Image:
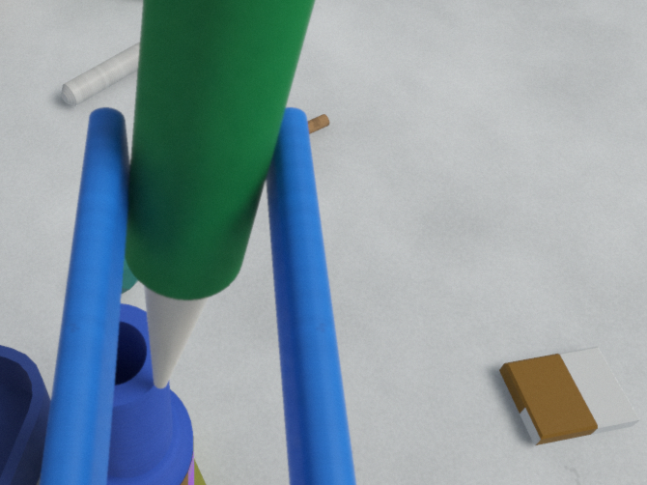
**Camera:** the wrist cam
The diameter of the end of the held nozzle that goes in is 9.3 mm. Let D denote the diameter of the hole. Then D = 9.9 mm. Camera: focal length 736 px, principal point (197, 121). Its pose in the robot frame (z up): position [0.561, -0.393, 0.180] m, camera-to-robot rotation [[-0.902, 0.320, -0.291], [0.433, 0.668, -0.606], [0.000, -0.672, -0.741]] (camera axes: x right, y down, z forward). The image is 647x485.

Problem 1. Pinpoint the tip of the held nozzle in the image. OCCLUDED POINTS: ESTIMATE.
(160, 382)
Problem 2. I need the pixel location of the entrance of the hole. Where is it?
(112, 352)
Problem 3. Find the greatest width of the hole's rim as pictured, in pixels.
70
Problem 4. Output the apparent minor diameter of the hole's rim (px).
63
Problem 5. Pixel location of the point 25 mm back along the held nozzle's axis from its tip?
(178, 280)
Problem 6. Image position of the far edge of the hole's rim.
(108, 321)
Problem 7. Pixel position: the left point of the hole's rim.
(78, 358)
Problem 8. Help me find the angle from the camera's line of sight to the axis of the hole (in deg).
25.5
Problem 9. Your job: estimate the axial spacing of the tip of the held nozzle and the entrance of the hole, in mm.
2
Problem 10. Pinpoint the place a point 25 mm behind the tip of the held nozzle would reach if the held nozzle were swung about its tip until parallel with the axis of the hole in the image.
(152, 290)
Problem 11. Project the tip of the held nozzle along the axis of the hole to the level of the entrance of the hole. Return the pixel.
(161, 388)
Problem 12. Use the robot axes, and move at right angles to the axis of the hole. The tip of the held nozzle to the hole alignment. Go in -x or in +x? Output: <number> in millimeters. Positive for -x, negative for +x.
-4
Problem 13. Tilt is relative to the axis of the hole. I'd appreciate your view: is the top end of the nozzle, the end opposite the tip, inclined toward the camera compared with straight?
No
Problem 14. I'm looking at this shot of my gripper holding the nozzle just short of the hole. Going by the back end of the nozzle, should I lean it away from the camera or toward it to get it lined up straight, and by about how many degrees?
Toward the camera, 2.1°
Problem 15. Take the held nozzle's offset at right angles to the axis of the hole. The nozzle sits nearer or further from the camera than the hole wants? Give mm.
Nearer, 7 mm.
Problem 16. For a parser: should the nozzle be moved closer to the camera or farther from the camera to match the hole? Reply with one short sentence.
It should be moved farther from the camera.
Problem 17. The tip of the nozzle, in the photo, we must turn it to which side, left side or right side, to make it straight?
right
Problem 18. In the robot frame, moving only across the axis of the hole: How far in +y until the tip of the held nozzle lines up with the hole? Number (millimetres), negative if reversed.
-8
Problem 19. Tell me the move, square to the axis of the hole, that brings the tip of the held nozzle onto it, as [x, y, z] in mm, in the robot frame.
[4.2, -7.8, 0.0]
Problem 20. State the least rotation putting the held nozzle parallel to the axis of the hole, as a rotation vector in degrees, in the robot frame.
[0, 8, 0]
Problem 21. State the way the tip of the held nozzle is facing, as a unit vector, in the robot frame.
[0.13, 0.00, -0.99]
